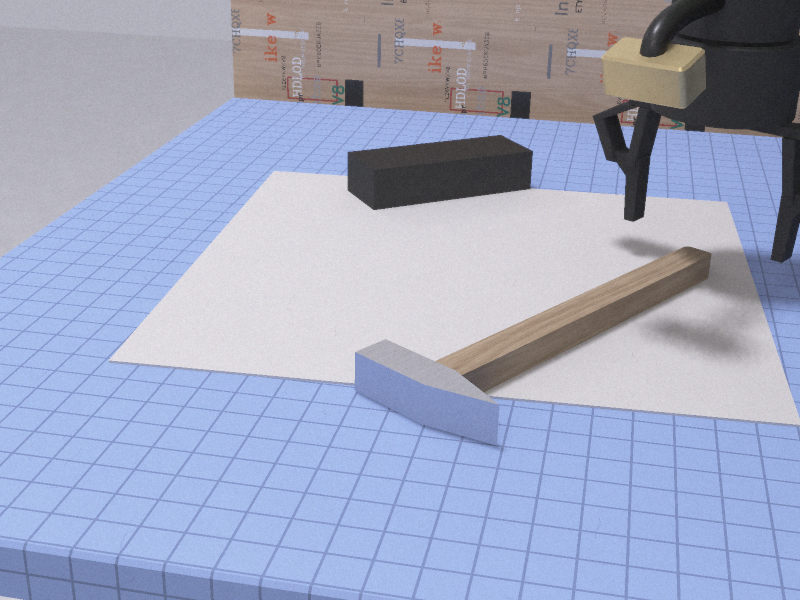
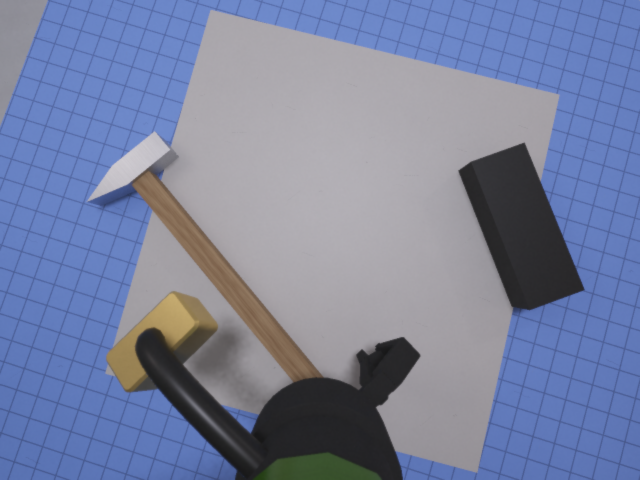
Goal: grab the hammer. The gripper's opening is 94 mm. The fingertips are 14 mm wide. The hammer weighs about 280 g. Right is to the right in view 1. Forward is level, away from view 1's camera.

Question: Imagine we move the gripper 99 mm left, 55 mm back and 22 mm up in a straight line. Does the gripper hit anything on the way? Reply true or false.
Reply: false
